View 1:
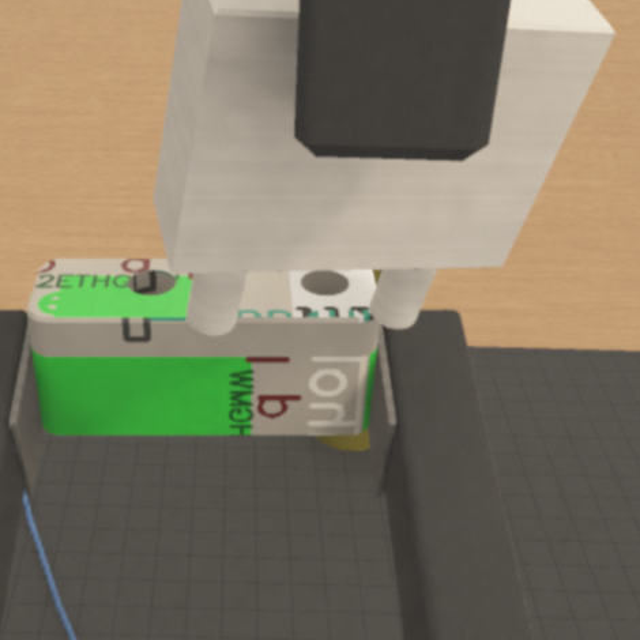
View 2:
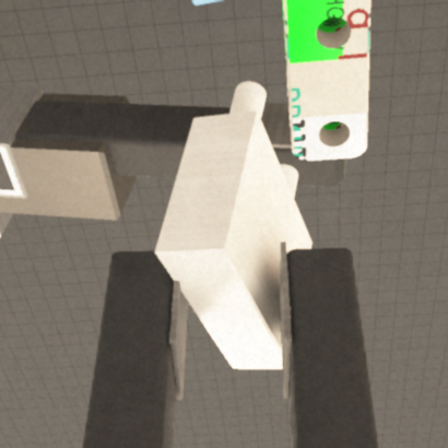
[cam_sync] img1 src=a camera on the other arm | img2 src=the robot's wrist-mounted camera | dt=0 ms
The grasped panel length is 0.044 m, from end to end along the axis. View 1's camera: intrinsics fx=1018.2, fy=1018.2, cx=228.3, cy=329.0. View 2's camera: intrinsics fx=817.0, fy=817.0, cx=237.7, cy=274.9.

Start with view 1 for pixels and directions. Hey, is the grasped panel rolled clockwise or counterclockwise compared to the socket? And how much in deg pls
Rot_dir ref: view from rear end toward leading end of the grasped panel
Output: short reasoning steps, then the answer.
Across its leading end, its midline runs from (186, 321) to (412, 314)
Matched to the socket, that would run from (184, 302) to (418, 332)
So it's rolled about 13° counterclockwise
Final answer: 13° counterclockwise
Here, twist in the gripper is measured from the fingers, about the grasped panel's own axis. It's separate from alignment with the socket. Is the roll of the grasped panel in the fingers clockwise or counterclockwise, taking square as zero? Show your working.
Across its leading end, its midline runs from (186, 321) to (412, 314)
Square in the fingers, that would run from (185, 295) to (419, 340)
So it's rolled about 18° counterclockwise
Final answer: counterclockwise
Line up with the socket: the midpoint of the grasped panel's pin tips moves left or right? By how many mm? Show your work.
Leading end at (303, 317), socket at (238, 282)
Gap along the axis ≈ 3.3 mm
Pushed straight in, it lands at (301, 339)
Its miss has a component of 64.9 px right
Scale that way ≈ 7.68 px/mm
Offset = 64.9 / 7.68 = 8.5 mm
Final answer: 8.5 mm left
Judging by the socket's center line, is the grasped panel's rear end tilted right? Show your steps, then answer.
Leading end at (303, 317)
20 mm back along its center line: (342, 190)
If it were straight, that would be at (310, 169)
The difference has a component of 31.3 px right
At about 9.08 px/mm, that's 31.3 / 9.08 = 3.4 mm
Its rear end leans asin(3.4 / 20) = 10° that way, so its leading end points left
Final answer: yes
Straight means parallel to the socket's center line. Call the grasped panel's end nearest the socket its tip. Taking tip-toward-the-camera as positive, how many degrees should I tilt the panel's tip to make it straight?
11 degrees
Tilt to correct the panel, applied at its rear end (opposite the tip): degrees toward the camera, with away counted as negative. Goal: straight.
-11°
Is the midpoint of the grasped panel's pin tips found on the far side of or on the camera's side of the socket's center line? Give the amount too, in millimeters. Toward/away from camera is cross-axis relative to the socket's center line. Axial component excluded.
13.2 mm to the camera's side
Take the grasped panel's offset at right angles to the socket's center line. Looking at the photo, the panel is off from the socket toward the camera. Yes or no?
Yes
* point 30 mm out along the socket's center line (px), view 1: (239, 68)
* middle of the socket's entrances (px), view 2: (333, 86)
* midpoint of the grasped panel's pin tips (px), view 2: (268, 133)
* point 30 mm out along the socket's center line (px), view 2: (347, 183)
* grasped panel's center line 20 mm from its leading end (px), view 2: (252, 209)
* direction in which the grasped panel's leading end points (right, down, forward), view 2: [0.18, -0.82, 0.54]
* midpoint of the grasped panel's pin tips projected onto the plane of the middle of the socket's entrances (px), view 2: (268, 123)
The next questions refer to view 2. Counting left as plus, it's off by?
13.9 mm
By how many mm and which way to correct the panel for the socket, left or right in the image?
13.9 mm right
